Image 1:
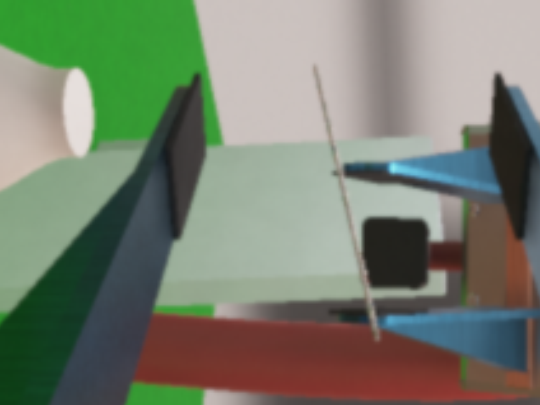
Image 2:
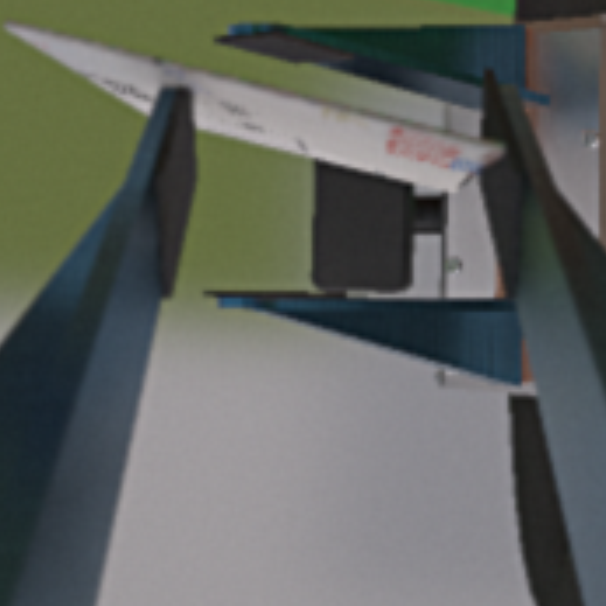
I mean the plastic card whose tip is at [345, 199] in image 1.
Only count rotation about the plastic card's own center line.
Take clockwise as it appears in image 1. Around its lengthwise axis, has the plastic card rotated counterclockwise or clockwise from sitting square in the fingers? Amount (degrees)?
14 deg counterclockwise
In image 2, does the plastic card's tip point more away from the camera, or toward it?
Away
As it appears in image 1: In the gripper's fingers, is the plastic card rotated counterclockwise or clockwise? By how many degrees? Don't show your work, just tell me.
14 deg counterclockwise
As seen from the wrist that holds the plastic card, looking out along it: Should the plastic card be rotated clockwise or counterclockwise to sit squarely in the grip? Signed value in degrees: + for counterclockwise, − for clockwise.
14
